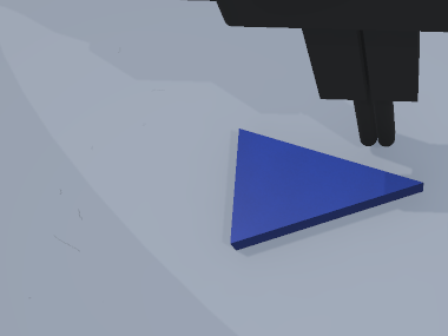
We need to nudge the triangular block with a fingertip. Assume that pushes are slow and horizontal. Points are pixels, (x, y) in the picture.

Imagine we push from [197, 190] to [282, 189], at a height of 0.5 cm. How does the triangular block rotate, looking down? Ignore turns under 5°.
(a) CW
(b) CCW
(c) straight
c
